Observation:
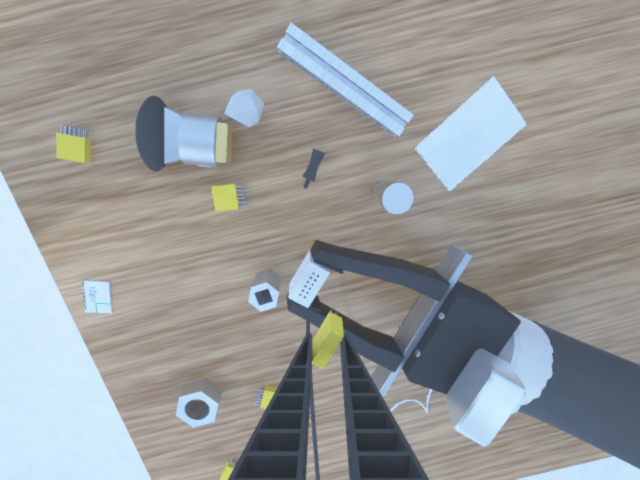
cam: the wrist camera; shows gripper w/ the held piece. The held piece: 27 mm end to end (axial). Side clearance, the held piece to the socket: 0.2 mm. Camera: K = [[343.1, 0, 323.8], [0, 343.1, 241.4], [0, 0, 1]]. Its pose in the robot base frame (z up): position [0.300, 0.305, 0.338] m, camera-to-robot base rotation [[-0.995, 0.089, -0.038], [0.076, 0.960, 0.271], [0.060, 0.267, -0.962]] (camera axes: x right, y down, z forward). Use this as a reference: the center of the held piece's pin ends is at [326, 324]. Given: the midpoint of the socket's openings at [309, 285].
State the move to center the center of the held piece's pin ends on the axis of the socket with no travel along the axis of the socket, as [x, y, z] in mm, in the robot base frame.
[8.6, -13.3, 0.0]
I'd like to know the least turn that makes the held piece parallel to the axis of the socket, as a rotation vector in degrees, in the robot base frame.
[0, -4, 0]
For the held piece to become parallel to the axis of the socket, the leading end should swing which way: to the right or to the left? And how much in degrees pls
left, 3.5 deg
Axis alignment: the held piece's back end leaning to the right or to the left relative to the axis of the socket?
left
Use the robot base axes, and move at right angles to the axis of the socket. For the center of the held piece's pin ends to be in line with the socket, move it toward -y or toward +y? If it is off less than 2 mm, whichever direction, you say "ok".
-y
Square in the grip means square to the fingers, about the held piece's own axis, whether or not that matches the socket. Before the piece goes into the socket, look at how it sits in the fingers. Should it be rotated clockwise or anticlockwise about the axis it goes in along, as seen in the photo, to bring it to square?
It should be rotated anticlockwise.
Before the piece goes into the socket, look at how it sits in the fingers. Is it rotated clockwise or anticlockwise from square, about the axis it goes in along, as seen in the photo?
It's rotated clockwise from square.
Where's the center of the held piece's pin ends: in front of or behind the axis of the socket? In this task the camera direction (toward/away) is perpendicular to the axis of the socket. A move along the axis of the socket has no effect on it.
behind
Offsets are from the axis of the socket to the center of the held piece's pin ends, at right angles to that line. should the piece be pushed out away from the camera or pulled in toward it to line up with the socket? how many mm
pulled in toward the camera, 13.4 mm
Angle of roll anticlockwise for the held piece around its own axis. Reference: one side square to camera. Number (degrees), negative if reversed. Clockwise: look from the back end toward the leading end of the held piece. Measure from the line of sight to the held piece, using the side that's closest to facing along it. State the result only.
-29.1
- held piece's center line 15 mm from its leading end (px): [326, 337]
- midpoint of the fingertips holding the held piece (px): [326, 344]
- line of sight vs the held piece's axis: 29.3 deg
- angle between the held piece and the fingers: 0.1 deg
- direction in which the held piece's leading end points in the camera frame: [0.00, -0.27, 0.96]
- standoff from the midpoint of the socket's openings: 29.5 mm
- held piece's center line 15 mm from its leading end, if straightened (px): [328, 337]
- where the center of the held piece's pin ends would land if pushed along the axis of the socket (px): [323, 302]
